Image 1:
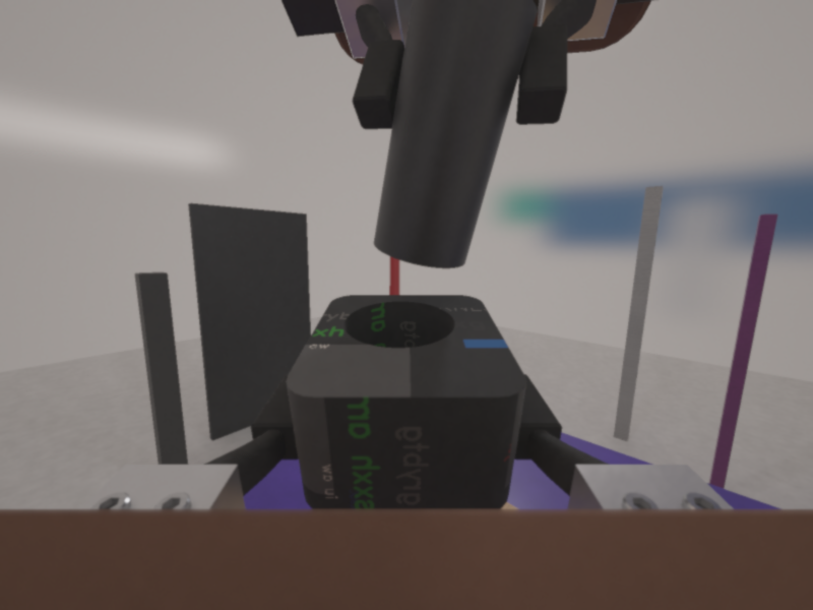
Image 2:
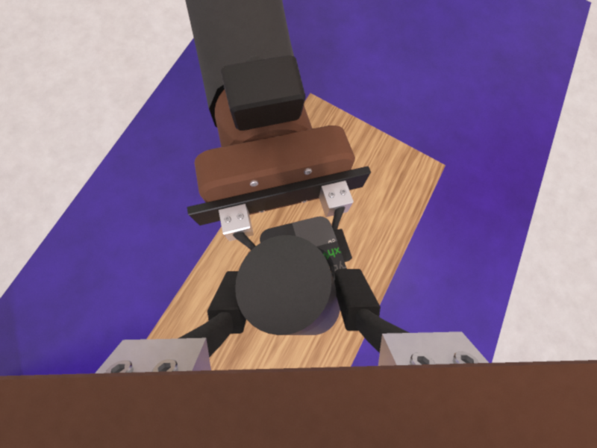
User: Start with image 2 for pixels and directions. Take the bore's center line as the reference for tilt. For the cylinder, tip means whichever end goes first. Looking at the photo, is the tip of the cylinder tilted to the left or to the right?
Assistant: To the right.
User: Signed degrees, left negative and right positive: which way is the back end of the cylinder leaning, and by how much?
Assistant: -12°
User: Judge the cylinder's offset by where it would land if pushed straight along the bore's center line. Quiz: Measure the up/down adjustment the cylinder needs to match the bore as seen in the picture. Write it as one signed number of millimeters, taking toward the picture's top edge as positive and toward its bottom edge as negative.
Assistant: +19.8 mm
